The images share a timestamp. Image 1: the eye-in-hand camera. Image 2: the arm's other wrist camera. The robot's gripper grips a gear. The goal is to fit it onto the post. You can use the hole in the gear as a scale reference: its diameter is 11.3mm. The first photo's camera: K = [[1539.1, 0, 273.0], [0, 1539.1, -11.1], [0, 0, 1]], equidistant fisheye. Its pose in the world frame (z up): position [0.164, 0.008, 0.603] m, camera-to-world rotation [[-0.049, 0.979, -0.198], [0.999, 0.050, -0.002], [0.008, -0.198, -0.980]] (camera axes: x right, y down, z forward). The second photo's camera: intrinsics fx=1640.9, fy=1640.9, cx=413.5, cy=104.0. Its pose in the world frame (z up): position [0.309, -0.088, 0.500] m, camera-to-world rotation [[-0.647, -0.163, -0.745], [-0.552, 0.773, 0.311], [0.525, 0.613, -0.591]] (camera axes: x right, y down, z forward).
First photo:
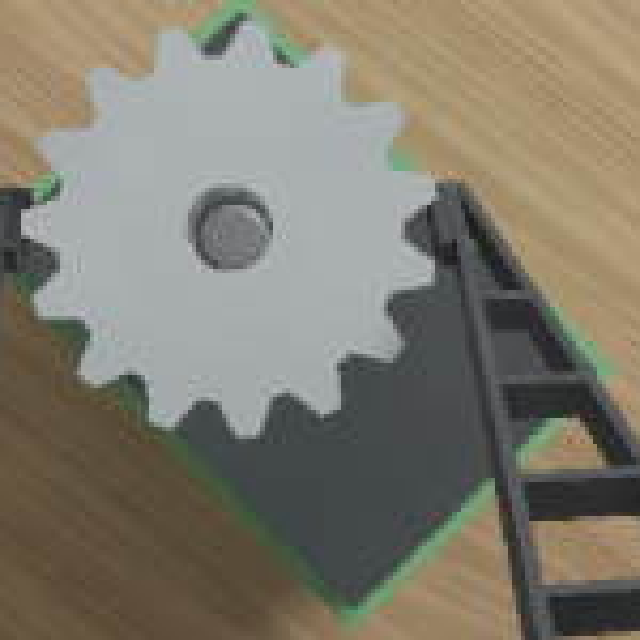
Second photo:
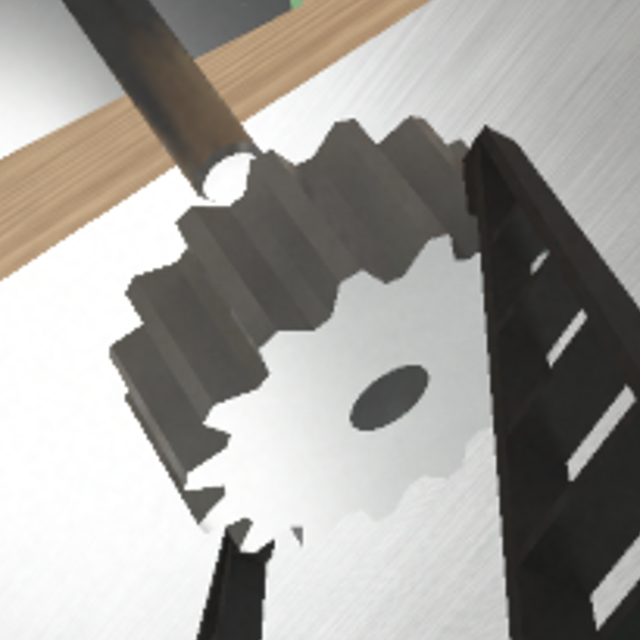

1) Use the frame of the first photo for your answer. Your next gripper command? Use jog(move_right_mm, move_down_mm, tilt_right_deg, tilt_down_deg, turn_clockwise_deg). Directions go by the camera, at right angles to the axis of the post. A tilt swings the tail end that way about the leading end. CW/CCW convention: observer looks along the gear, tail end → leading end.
jog(0.0, -0.2, 0, 0, 0)
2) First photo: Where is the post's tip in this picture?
[234, 237]
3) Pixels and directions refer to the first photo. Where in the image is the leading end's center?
[232, 233]
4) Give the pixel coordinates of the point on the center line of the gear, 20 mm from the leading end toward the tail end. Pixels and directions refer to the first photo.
[229, 228]
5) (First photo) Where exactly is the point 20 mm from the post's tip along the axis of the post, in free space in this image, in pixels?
[232, 232]
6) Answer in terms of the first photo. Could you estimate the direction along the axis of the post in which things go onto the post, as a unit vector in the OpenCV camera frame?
[-0.01, 0.20, 0.98]
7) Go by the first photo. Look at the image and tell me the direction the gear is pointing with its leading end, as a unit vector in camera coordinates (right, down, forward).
[-0.01, 0.19, 0.98]
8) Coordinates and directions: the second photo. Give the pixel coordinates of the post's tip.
[232, 177]
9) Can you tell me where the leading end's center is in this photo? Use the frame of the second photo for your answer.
[305, 280]
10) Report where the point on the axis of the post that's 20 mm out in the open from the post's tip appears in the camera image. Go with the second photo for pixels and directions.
[303, 275]
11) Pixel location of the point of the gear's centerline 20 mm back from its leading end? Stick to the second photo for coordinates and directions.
[384, 390]
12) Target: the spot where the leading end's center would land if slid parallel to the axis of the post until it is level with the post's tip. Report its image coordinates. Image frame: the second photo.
[231, 177]
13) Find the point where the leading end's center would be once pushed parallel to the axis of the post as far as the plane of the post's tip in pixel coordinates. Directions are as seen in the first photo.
[234, 239]
